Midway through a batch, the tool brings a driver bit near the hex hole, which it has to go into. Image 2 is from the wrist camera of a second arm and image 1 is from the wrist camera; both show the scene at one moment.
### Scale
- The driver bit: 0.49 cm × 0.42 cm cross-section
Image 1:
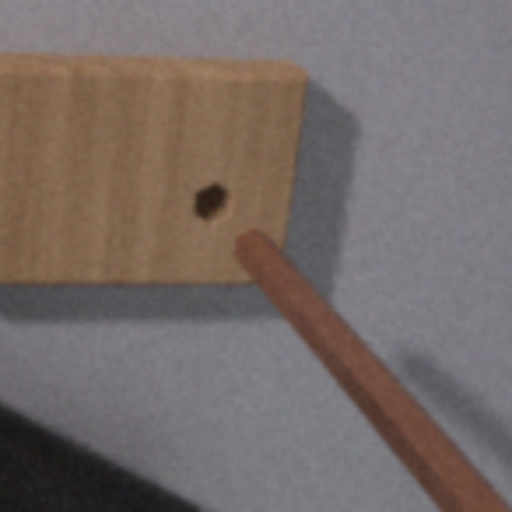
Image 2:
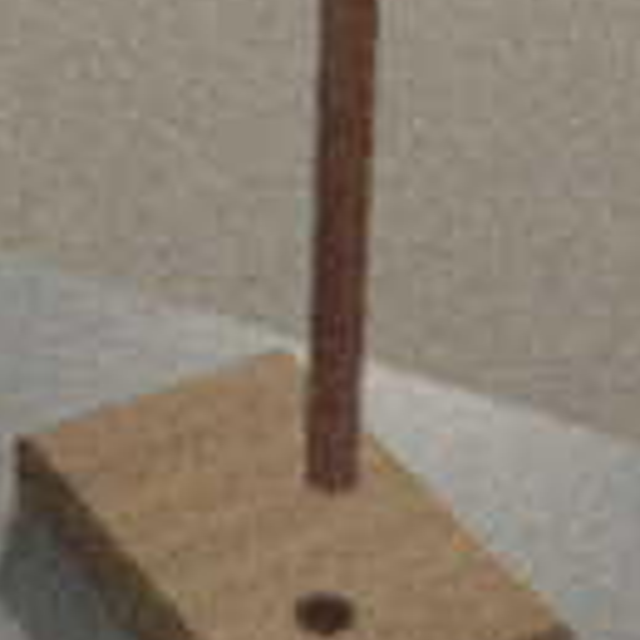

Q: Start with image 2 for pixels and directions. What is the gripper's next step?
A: It's lined up and straight, so push it straight in.
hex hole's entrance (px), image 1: (213, 204)
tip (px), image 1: (250, 245)
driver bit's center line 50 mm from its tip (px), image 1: (430, 455)
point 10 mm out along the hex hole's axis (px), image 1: (237, 232)
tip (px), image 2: (331, 479)
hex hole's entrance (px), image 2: (324, 613)
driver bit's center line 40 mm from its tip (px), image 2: (346, 59)
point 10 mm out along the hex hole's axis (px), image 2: (328, 523)
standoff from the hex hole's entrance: 14.6 mm
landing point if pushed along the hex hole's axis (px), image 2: (325, 613)
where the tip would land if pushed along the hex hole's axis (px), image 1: (213, 204)
